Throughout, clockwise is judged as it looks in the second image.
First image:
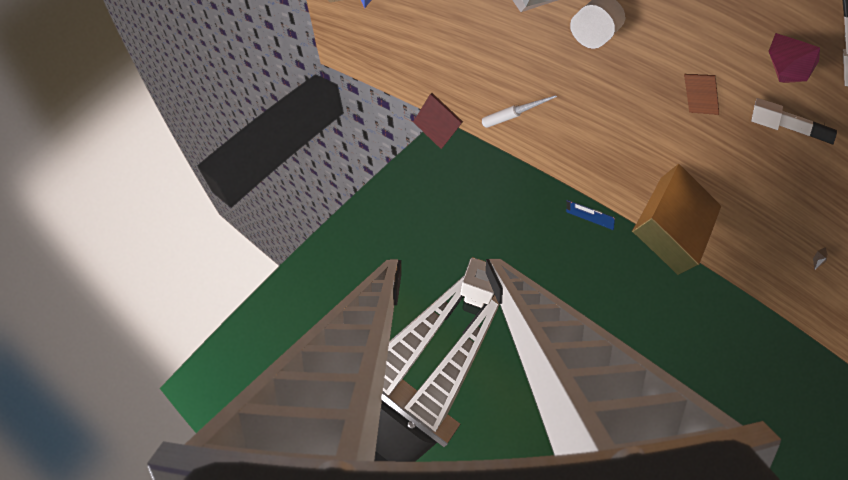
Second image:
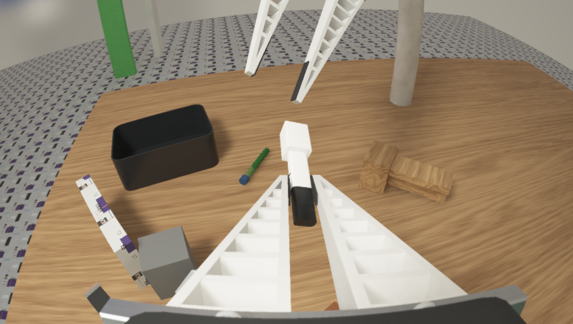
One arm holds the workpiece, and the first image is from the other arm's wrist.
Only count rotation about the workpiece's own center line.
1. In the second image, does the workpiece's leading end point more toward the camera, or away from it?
away
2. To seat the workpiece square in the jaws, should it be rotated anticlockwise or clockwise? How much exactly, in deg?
anticlockwise, 17 degrees
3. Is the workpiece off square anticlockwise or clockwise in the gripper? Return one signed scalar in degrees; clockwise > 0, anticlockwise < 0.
17
